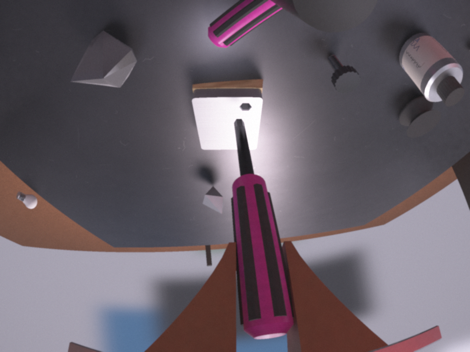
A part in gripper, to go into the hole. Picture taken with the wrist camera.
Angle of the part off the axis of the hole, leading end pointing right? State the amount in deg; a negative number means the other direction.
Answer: -4.5
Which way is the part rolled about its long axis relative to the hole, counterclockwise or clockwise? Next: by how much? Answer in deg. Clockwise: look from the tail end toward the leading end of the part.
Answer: Can't tell exactly from this view: probably between 20.0° clockwise and 12.0° counterclockwise. I'd look again from closer, or from another side.
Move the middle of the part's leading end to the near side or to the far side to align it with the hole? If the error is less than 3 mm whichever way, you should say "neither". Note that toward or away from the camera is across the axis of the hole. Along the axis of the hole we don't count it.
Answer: near side
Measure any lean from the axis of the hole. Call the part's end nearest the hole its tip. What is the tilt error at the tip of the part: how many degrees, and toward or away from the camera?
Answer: 18.8° away from the camera
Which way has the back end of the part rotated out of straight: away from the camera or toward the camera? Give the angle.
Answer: Toward the camera, 18.8°
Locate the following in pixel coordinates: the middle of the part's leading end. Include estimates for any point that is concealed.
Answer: [238, 122]
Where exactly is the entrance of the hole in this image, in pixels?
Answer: [245, 106]
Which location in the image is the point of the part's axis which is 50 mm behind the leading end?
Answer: [246, 169]
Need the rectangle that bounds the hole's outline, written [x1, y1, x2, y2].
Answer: [240, 103, 250, 110]
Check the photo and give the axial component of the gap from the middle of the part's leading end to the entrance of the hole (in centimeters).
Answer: 0.95 cm
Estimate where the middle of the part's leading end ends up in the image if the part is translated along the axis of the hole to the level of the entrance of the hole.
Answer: [238, 112]
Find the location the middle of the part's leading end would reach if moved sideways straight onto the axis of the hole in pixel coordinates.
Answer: [245, 116]
